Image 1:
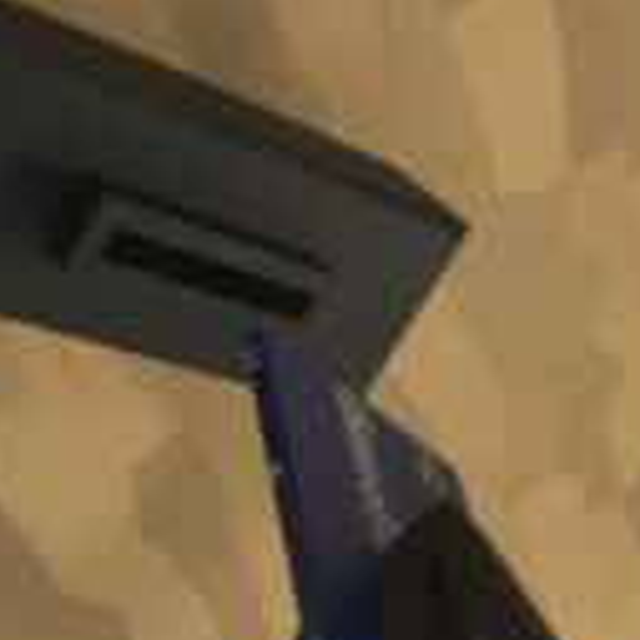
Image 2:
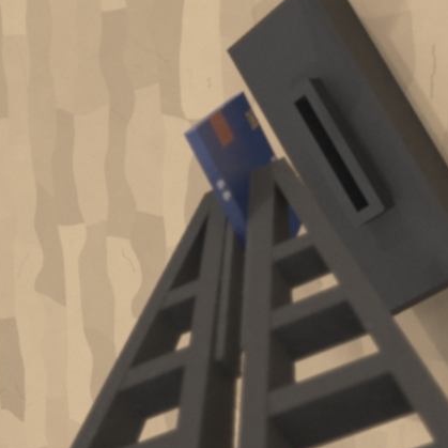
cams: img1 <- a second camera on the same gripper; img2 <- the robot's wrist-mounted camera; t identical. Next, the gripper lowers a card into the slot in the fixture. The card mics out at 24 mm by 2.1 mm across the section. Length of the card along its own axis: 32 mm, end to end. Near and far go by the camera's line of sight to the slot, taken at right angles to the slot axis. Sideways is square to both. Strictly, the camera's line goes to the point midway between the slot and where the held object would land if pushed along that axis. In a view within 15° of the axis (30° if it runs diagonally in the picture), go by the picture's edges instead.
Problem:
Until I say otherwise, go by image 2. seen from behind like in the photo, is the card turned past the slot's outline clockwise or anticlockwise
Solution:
clockwise
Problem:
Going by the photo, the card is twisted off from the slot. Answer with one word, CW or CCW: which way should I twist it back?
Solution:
CCW
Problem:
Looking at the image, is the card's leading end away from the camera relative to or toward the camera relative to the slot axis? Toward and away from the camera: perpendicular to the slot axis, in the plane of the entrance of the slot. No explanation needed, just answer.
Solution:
away
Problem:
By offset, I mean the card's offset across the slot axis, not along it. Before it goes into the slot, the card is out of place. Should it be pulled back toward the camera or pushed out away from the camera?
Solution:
Pulled back
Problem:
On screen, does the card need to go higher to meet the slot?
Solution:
No
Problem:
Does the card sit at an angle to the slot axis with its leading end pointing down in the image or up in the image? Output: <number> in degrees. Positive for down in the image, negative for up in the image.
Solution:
-11
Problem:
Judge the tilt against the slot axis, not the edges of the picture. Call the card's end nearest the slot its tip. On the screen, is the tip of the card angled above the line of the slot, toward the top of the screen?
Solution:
Yes
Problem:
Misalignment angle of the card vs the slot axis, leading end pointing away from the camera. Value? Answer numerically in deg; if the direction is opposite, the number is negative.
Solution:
20
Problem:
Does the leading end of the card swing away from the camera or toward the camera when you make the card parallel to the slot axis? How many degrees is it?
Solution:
20° toward
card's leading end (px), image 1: [354, 405]
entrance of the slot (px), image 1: [213, 277]
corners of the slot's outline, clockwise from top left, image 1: [114, 226], [319, 296], [302, 324], [96, 257]
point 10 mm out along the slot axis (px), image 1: [271, 334]
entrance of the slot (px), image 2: [330, 153]
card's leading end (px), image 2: [270, 156]
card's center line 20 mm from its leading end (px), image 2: [248, 186]
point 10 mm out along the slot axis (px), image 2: [305, 159]
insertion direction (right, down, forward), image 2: [0.51, -0.17, 0.84]
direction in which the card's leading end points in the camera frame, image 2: [0.15, -0.30, 0.94]
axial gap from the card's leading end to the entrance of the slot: 21 mm
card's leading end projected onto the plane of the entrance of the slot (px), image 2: [325, 144]
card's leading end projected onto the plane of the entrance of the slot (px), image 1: [229, 282]
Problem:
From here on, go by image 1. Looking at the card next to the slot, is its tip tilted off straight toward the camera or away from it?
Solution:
Its tip is tilted off away from the camera.
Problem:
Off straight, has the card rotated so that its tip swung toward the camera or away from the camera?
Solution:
Away from the camera
